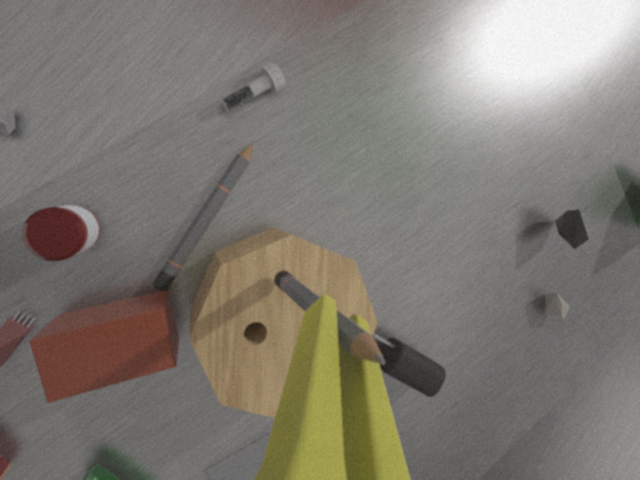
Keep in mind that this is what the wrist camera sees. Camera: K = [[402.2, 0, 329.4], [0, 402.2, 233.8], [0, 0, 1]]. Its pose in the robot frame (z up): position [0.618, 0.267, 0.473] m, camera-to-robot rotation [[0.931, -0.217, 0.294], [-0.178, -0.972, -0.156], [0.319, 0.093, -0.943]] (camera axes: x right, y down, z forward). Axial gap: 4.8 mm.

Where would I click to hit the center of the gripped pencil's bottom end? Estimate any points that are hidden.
(282, 278)

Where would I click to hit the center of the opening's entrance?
(255, 333)

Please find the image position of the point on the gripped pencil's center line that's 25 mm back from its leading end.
(297, 291)

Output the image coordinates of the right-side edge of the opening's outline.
(267, 332)

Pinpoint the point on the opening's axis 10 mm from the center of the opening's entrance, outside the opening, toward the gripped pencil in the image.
(258, 340)

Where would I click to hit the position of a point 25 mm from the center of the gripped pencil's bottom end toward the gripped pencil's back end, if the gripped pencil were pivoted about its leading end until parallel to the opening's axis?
(294, 289)

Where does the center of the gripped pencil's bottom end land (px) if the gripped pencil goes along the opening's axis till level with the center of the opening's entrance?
(280, 277)

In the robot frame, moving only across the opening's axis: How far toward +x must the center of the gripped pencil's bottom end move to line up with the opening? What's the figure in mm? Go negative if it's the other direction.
-18.4

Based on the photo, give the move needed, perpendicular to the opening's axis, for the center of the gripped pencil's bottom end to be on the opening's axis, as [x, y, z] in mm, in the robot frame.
[-18.4, -25.6, 0.0]

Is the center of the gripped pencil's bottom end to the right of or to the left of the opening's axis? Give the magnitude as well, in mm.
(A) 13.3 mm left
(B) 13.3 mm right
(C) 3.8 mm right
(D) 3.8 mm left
B

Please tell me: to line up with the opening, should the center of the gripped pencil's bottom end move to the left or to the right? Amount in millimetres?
13.3 mm left

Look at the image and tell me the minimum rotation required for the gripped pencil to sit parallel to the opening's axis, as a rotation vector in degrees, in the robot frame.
[-2, -3, 0]

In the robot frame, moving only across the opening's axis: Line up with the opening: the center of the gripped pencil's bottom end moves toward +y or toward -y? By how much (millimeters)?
25.6 mm -y

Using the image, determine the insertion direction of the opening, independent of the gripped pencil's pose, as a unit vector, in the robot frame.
[0.00, 0.00, -1.00]

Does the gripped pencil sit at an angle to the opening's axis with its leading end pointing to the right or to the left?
left

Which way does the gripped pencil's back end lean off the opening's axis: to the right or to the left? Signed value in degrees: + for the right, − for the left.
3

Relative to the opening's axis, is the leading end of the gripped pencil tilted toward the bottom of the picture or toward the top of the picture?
up

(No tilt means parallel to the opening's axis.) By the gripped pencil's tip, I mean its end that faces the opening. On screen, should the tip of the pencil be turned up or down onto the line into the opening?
down

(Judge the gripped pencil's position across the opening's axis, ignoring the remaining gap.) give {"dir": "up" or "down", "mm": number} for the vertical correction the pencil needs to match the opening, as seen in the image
{"dir": "down", "mm": 28.6}

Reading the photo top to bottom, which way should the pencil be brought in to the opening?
Toward the bottom
